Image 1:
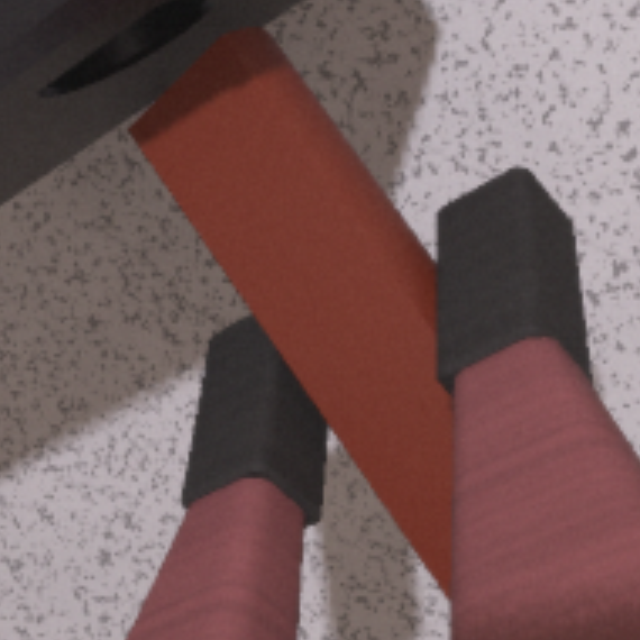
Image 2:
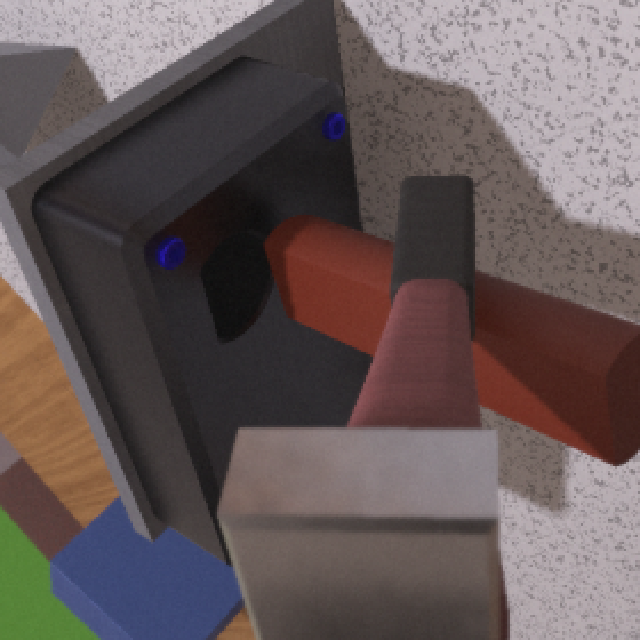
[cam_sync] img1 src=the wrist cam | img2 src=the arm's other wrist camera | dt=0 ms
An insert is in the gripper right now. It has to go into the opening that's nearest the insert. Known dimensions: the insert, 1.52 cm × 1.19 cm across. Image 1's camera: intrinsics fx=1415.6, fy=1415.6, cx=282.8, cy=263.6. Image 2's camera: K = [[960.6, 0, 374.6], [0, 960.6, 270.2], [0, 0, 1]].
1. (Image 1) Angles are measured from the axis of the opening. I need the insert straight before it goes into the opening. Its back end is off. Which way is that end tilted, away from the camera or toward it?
Toward the camera.
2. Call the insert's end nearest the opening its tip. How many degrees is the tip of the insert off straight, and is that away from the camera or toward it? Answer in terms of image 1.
11°, away from the camera
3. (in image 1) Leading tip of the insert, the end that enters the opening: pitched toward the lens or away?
Away
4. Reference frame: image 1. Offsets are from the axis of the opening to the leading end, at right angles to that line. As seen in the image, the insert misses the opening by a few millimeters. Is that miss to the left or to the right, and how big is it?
To the right, 3.8 mm
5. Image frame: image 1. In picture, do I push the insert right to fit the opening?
No
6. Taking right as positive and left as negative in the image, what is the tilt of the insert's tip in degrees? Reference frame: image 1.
-5°
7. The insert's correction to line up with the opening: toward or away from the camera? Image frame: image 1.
Toward
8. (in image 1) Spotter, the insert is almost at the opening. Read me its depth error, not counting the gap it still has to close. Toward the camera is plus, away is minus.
-7.4 mm
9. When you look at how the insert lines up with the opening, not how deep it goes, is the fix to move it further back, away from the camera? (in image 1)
No
